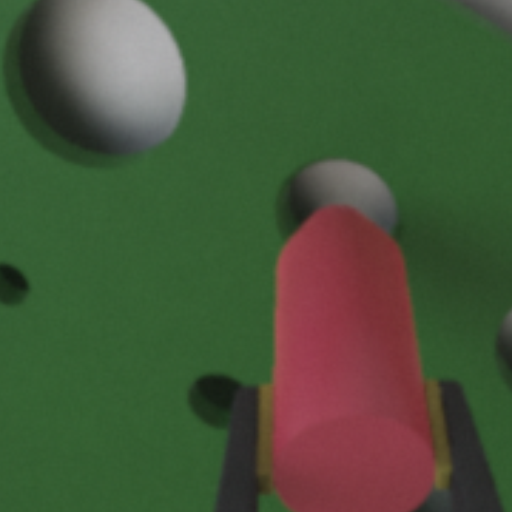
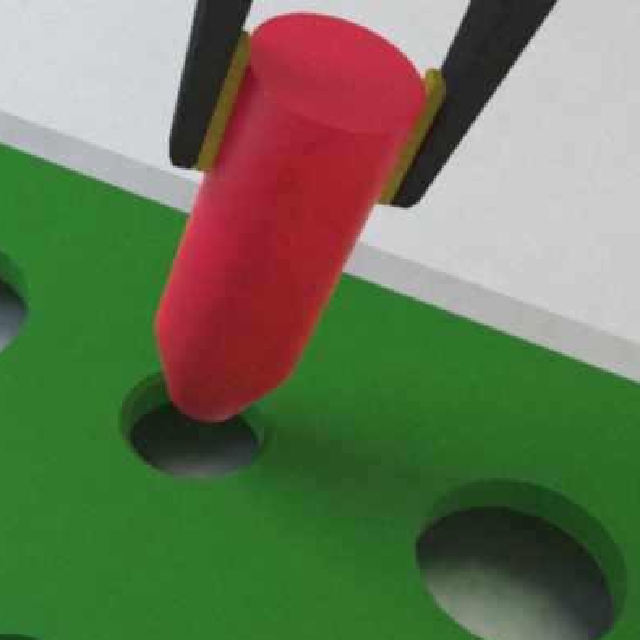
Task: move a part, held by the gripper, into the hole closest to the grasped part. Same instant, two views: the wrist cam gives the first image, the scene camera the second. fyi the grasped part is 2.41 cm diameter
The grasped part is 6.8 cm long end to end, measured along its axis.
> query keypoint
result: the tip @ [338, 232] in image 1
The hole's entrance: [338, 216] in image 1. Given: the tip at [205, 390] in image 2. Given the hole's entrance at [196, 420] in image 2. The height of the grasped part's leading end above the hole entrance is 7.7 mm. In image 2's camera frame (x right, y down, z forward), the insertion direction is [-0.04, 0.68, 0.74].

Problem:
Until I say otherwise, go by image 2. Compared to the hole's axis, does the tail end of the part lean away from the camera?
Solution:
No
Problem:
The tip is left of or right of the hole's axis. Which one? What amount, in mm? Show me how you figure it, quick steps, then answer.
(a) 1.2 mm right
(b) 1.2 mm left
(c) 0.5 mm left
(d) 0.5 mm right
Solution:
Tip at [205, 390], hole at [196, 420]
Gap along the axis ≈ 7.7 mm
Pushed straight in, it lands at [202, 420]
Its miss has a component of 6.6 px right
Scale that way ≈ 5.67 px/mm
Offset = 6.6 / 5.67 = 1.2 mm
So: a
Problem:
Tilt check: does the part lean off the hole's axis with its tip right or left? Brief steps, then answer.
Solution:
Tip at [205, 390]
50 mm back along its center line: [294, 174]
If it were straight, that would be at [226, 150]
The difference has a component of 69.2 px right
At about 7.13 px/mm, that's 69.2 / 7.13 = 9.7 mm
Its tail end leans asin(9.7 / 50) = 11° that way, so its tip points left
So: Left
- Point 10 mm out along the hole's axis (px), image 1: [330, 238]
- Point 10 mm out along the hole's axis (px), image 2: [199, 382]
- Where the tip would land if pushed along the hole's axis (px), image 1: [343, 216]
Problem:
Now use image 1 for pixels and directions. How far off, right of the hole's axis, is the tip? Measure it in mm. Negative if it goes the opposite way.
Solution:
1.1
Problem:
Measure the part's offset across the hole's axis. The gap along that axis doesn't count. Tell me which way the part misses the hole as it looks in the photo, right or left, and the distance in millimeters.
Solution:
Right, 1.1 millimeters
